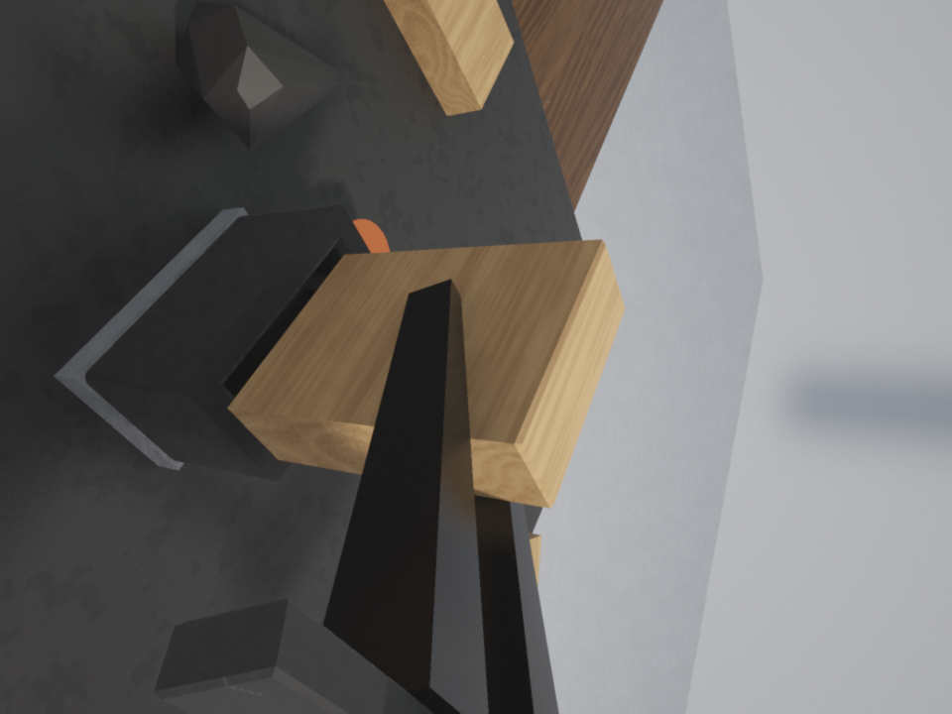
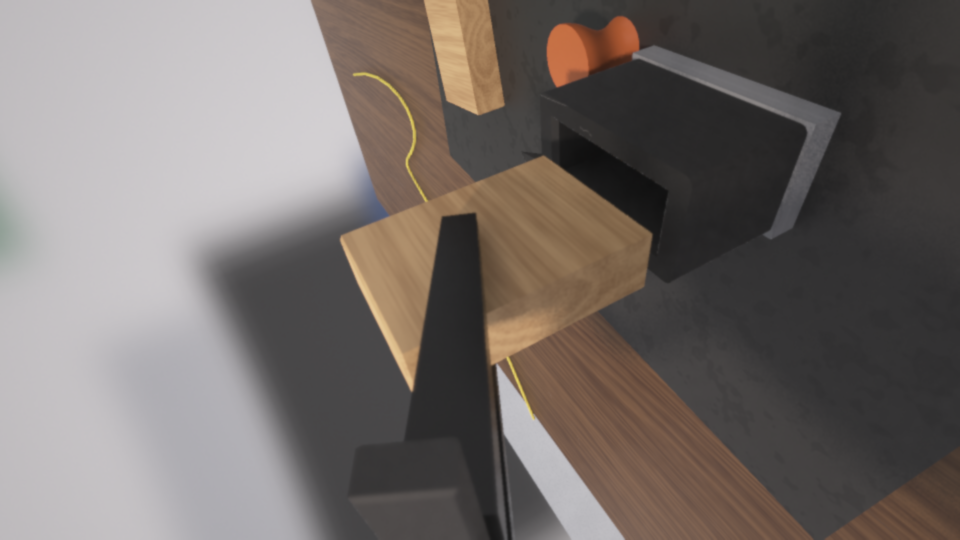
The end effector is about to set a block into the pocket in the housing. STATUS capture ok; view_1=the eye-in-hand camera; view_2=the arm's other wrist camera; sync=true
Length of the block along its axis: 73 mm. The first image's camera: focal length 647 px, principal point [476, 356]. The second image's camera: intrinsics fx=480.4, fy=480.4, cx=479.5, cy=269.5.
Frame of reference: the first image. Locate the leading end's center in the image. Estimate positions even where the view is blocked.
[310, 351]
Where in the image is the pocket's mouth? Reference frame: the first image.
[309, 336]
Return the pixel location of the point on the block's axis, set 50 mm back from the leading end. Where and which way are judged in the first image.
[479, 360]
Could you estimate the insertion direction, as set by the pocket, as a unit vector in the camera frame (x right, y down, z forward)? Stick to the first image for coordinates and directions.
[-0.85, -0.04, 0.53]
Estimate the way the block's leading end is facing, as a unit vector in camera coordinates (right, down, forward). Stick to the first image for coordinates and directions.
[-0.85, -0.04, 0.53]
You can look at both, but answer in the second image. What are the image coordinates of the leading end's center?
[592, 215]
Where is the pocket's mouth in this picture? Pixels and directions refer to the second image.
[600, 181]
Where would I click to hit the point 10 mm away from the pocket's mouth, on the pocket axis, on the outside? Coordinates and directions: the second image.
[575, 192]
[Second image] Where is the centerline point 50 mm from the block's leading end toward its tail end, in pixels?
[450, 279]
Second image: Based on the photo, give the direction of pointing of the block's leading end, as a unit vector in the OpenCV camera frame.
[0.88, -0.40, 0.27]
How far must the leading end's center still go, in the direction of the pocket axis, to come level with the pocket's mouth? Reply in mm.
9.8 mm
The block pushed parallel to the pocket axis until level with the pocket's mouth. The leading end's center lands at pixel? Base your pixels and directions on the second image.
[617, 204]
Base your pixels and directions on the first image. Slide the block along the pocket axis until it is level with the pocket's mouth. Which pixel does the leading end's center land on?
[283, 350]
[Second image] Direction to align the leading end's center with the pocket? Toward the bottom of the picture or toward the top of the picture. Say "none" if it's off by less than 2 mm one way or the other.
Up
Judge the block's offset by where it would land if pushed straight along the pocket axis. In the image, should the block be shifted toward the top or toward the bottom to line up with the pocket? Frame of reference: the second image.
Toward the top
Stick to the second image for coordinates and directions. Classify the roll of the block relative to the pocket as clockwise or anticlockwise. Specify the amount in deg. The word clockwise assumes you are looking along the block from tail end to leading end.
Anticlockwise, 1°
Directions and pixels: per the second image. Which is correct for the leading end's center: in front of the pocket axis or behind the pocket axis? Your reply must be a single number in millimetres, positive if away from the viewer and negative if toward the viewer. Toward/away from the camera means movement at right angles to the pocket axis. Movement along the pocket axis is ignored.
-3.9
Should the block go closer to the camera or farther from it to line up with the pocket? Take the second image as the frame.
Farther
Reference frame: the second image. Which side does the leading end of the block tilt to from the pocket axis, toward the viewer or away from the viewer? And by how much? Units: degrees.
0°
